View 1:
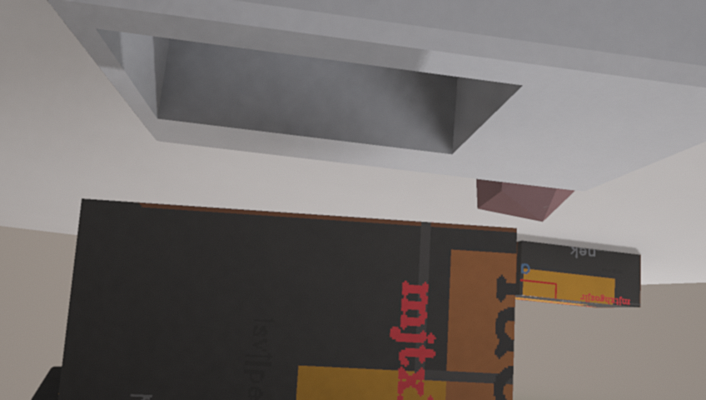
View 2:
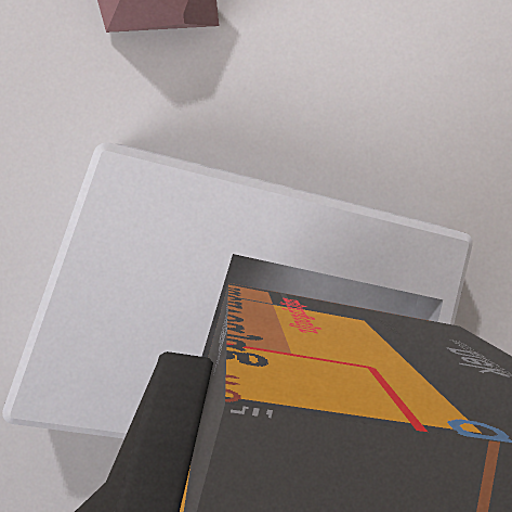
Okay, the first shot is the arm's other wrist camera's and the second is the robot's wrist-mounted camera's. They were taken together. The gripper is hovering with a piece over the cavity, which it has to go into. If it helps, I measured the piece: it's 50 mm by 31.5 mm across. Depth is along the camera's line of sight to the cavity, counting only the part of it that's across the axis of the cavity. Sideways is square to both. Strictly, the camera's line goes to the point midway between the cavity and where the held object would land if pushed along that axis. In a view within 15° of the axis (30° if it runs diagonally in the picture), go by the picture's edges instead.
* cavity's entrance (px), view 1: (311, 104)
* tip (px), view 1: (305, 226)
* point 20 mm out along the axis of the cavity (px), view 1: (296, 237)
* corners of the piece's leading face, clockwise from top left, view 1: (81, 198), (517, 227), (452, 245), (152, 225)
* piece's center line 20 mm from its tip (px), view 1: (295, 372)
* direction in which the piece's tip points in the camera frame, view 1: [0.06, -0.99, 0.13]
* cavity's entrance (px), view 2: (323, 351)
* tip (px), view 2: (331, 385)
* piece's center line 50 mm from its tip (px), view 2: (389, 496)
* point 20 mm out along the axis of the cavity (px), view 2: (339, 379)
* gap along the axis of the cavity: 19 mm
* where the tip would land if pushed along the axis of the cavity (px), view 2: (317, 357)
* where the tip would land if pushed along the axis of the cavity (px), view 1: (318, 101)

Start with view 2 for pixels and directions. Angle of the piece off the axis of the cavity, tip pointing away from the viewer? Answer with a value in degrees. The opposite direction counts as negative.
3

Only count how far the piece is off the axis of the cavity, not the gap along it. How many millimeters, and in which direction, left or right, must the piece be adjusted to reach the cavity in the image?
2 mm, right

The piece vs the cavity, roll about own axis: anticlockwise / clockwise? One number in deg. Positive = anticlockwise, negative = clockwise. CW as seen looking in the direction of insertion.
1

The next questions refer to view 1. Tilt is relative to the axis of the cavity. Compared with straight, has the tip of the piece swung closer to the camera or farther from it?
closer
